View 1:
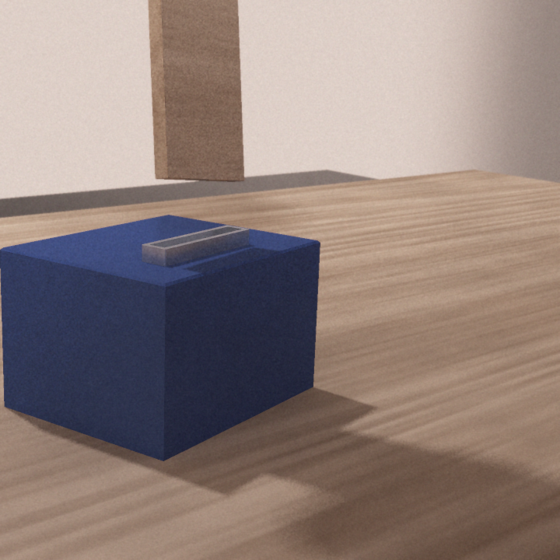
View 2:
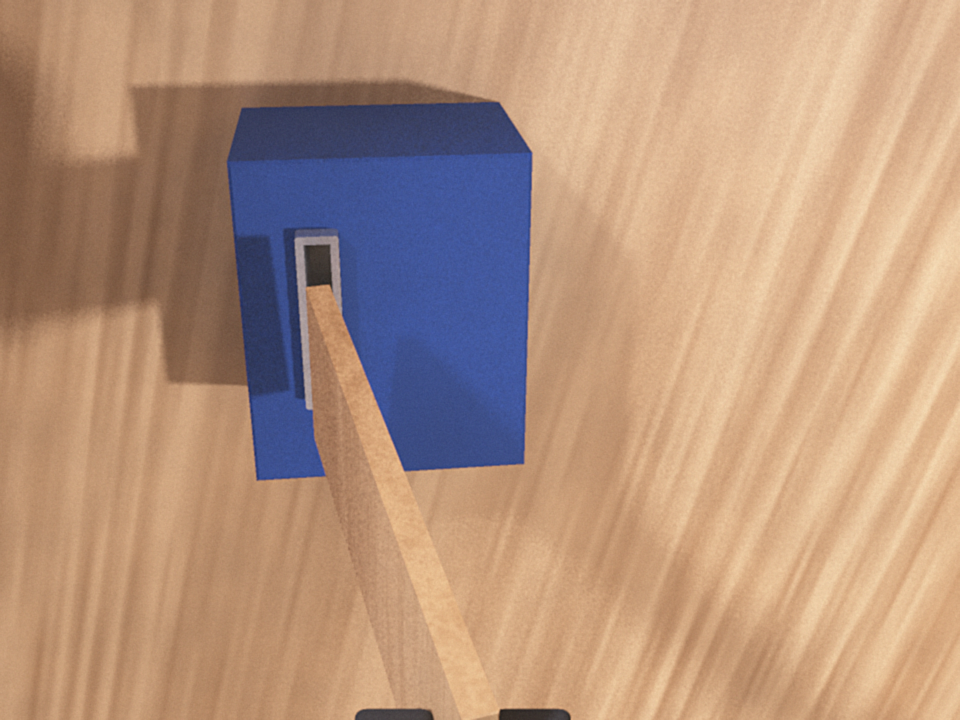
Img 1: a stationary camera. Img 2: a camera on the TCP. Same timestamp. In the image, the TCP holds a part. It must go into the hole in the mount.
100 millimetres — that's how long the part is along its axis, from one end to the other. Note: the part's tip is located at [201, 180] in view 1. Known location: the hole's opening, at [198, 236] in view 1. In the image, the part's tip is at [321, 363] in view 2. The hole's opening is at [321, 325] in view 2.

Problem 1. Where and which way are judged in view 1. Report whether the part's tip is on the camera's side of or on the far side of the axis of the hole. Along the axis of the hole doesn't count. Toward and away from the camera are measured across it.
far side
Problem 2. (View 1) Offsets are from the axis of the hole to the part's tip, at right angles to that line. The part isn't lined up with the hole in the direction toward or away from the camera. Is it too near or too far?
Too far
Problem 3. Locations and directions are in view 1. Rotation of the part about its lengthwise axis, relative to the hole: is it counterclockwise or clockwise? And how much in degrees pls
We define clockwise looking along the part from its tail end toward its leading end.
0°
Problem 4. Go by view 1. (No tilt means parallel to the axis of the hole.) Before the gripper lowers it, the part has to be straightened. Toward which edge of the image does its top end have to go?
Right
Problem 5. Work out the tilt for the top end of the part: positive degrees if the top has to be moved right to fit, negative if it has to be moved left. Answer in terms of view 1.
+3°
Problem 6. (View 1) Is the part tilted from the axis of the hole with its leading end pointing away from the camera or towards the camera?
towards
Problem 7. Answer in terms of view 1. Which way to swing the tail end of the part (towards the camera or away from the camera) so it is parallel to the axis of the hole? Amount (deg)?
12° towards
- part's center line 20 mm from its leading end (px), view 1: [199, 106]
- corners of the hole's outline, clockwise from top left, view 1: [149, 244], [228, 226], [242, 229], [164, 247]
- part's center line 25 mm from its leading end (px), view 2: [347, 440]
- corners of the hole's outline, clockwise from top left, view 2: [303, 245], [330, 244], [338, 401], [313, 402]
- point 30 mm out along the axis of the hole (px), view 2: [321, 393]
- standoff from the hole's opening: 15.5 mm
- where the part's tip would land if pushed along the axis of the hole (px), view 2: [321, 330]
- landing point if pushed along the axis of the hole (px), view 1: [200, 236]
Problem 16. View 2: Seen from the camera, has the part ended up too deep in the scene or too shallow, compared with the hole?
Too deep
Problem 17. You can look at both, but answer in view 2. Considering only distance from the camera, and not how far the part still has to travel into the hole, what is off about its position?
It is too far from the camera
